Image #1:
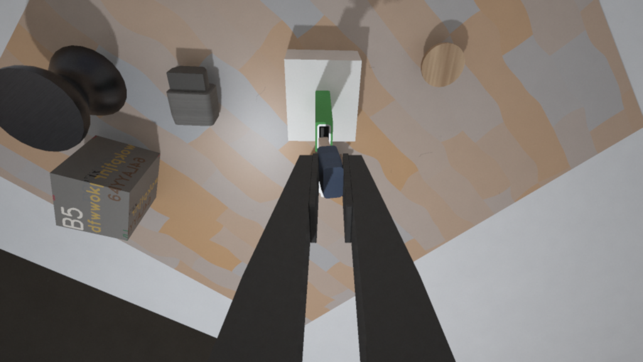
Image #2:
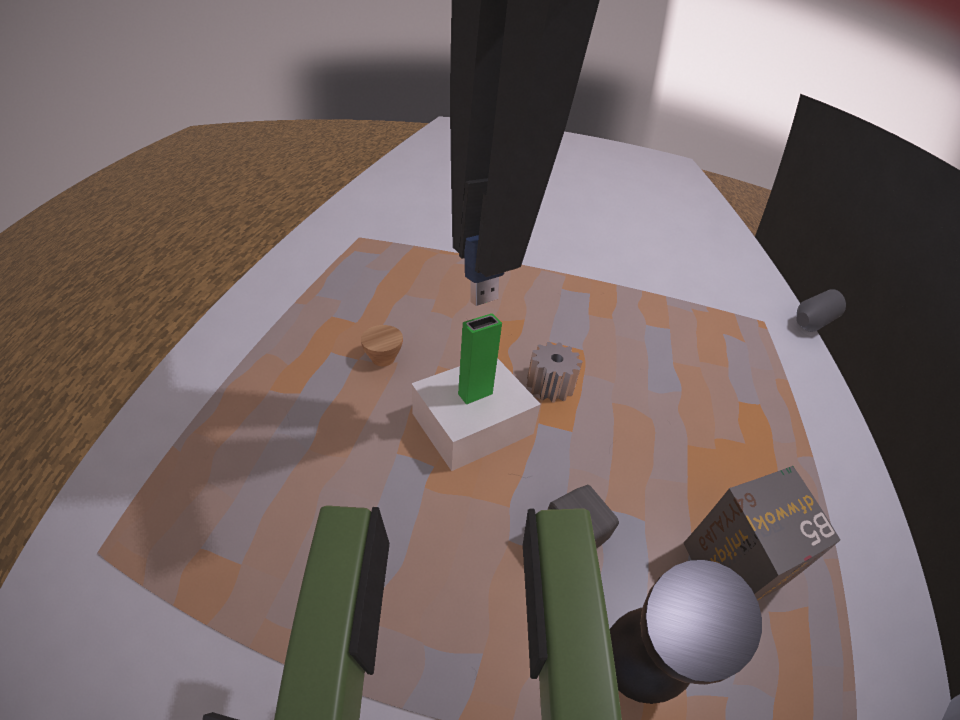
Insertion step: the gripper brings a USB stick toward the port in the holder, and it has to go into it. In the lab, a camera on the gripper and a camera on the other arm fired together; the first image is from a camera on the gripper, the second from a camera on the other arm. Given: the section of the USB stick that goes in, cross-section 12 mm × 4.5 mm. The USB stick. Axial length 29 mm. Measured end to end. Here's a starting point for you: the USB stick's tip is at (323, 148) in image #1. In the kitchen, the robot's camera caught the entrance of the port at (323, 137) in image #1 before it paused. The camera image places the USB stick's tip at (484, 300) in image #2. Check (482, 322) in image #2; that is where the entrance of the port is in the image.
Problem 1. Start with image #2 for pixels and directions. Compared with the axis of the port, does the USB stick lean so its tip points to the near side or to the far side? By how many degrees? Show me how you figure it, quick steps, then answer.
Tip at (484, 300)
10 mm back along its center line: (484, 280)
If it were straight, that would be at (486, 281)
The difference has a component of 1.1 px to the far side
At about 1.22 px/mm, that's 1.1 / 1.22 = 0.9 mm
Its rear end leans asin(0.9 / 10) = 5° that way, so its tip points to the near side
Answer: 5° to the near side
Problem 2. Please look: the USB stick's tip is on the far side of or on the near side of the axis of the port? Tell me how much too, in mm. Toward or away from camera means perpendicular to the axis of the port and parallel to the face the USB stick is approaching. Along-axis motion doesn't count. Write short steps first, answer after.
Image #2: tip at (484, 300), port at (482, 322)
Image #1: tip at (323, 148), port at (323, 137)
Let g be the gap along the axis, d the offset away from image #2's camera, and s the offset to the right in image #2
s ≈ 0.0 mm
In image #2 it looks 9.7 mm out along the axis: 0.8 g + 0.59 d = 9.7
In image #1 it looks -0.6 mm across the axis (right is positive): 0.78 d - 0.63 s = -0.6
Solving: g = 12.7 mm, d = -0.8 mm
Answer: 0.8 mm to the near side
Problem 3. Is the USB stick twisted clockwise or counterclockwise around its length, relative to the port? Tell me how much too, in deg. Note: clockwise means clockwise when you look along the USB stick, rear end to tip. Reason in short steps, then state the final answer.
Across its tip, its midline runs from (473, 304) to (495, 297)
Matched to the port, that would run from (472, 304) to (496, 297)
So it's rolled about 2° counterclockwise
Answer: 2° counterclockwise
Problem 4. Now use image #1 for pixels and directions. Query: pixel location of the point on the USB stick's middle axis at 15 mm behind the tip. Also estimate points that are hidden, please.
(327, 165)
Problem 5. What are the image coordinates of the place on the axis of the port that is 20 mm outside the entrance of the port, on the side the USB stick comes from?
(324, 157)
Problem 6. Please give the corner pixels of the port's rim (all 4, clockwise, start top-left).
(319, 125), (329, 125), (328, 148), (318, 148)
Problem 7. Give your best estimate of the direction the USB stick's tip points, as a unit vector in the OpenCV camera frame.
[-0.15, -0.56, 0.82]
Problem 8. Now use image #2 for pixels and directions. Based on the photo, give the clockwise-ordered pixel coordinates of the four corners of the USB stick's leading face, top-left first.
(470, 302), (493, 295), (498, 299), (476, 306)
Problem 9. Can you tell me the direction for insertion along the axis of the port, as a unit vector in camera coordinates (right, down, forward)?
[-0.07, 0.75, 0.65]
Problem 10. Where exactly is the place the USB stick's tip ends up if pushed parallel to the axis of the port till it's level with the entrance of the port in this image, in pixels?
(482, 323)
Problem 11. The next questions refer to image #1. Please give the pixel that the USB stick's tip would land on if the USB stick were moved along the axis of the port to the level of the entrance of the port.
(322, 136)
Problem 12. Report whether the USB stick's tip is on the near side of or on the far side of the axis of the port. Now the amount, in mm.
0.5 mm to the near side
